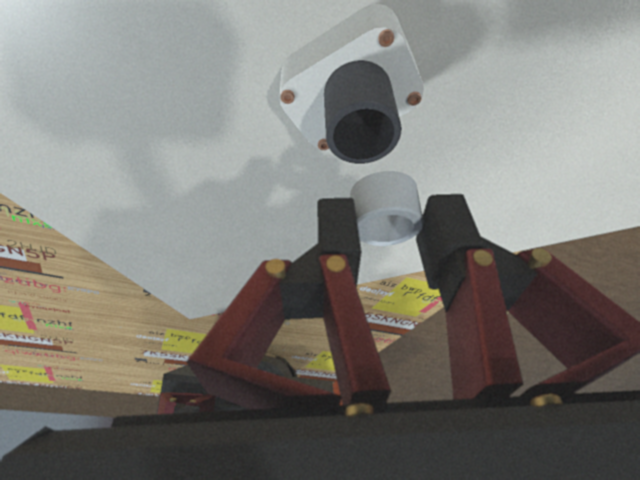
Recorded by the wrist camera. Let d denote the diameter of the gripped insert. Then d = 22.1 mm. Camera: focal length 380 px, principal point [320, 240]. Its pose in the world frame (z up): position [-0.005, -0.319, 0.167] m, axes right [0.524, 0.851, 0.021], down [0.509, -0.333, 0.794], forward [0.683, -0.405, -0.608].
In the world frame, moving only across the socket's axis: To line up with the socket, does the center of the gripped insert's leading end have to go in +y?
no

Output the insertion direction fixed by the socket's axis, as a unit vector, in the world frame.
[0.00, 0.00, -1.00]

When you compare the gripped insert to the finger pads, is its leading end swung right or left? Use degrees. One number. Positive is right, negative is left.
2

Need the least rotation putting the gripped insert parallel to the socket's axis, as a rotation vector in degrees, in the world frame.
[-4, -6, 0]

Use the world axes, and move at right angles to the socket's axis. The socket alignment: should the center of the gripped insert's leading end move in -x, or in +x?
-x

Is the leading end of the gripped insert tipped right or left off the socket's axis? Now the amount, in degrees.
right, 2°

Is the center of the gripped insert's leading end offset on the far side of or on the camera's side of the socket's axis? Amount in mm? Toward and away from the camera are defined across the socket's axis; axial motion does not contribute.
far side, 2 mm

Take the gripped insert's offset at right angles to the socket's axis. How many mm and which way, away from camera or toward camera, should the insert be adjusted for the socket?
2 mm toward the camera.

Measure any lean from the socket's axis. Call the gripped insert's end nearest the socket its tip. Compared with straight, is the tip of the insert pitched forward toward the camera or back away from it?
The tip is pitched forward toward the camera.

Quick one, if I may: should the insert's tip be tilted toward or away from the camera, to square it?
Away

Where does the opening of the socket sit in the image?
[363, 135]

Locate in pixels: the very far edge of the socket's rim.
[367, 158]

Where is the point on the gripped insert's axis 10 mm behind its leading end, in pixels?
[386, 218]

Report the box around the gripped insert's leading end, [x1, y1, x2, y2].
[350, 170, 417, 212]

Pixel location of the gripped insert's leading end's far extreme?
[385, 211]

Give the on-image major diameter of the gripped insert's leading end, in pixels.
67 px

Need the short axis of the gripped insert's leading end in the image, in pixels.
40 px

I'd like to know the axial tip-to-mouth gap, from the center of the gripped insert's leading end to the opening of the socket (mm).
29 mm

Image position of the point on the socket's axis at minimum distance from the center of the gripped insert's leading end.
[371, 190]

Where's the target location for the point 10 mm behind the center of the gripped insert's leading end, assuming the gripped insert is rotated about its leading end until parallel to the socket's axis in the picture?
[387, 215]

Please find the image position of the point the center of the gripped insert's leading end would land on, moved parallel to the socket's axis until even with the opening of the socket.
[373, 138]
